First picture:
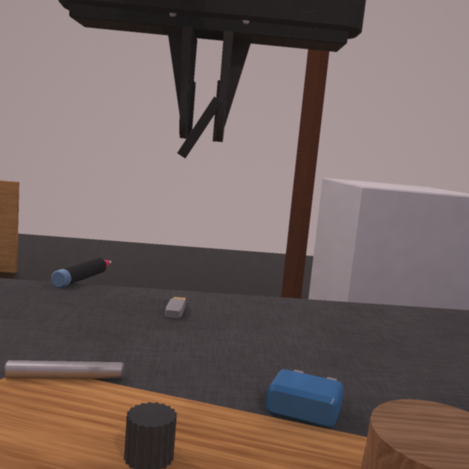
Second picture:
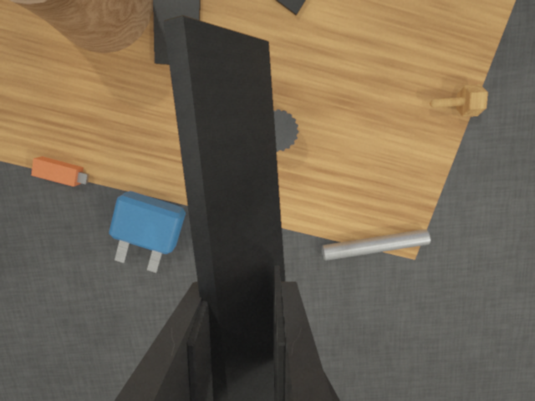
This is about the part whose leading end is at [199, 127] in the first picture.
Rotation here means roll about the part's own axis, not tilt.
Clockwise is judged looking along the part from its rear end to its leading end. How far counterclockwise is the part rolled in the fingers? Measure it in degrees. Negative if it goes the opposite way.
29.0
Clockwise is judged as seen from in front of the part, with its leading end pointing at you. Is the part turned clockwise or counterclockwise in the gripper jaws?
clockwise
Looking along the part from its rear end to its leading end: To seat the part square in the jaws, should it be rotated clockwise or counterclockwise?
clockwise
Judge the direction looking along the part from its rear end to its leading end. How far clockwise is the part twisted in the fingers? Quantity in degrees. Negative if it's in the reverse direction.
-29.0
